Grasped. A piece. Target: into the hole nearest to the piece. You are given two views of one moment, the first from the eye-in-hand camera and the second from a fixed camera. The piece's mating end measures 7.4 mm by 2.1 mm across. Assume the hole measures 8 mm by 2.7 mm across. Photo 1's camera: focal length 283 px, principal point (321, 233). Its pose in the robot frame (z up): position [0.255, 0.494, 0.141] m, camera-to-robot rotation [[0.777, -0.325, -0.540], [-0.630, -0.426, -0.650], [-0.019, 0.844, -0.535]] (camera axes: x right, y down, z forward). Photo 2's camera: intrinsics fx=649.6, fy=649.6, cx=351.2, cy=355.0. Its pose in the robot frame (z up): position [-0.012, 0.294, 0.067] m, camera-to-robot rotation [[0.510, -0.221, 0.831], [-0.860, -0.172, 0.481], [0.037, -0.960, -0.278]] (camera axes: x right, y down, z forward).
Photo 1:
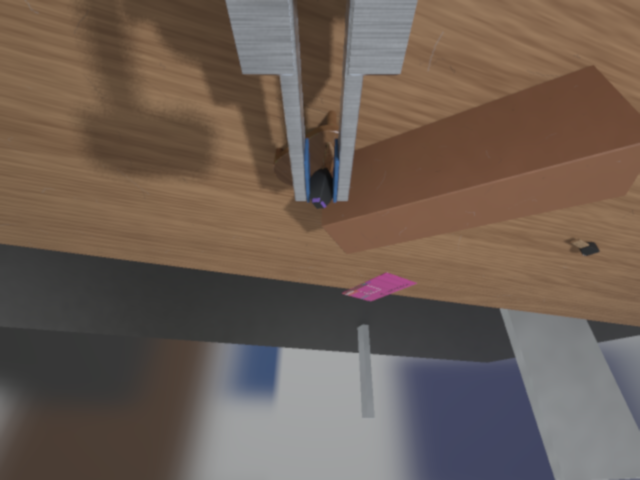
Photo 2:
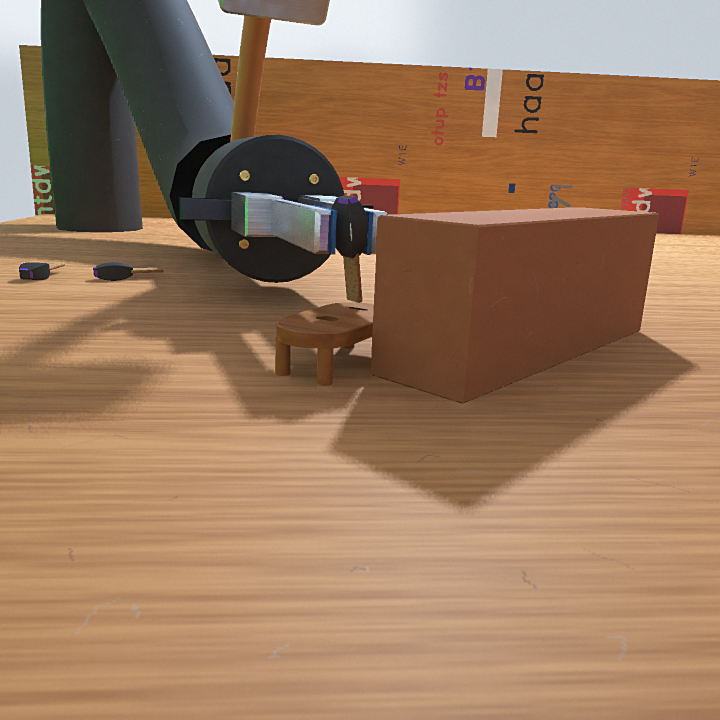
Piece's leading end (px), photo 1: (331, 146)
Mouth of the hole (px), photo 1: (330, 149)
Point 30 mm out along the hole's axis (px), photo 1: (330, 190)
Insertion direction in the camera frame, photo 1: [0.02, -0.84, 0.54]
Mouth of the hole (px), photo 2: (358, 308)
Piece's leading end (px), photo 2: (354, 300)
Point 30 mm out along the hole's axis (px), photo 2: (361, 225)
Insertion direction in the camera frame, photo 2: [-0.04, 0.96, 0.28]
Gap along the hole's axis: 2 mm
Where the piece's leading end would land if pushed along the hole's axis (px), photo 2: (354, 306)
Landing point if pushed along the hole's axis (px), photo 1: (331, 143)
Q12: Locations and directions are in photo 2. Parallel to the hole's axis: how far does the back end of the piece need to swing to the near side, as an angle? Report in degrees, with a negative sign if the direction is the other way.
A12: -9
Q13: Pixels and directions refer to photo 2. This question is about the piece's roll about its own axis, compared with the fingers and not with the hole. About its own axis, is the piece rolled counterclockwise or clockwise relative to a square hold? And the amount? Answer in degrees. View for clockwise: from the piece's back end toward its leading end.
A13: Counterclockwise, 25°
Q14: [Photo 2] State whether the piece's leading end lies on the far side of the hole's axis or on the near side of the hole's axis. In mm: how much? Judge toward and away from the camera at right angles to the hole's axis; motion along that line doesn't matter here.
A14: Far side, 4 mm
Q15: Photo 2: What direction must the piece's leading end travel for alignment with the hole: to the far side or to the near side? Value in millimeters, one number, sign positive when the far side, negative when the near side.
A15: -4
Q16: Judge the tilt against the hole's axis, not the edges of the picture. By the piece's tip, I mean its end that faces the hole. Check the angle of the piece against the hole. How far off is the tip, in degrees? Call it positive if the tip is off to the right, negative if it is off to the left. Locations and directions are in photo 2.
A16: +6°
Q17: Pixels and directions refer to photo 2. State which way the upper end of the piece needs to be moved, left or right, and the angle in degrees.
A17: Right, 6 degrees
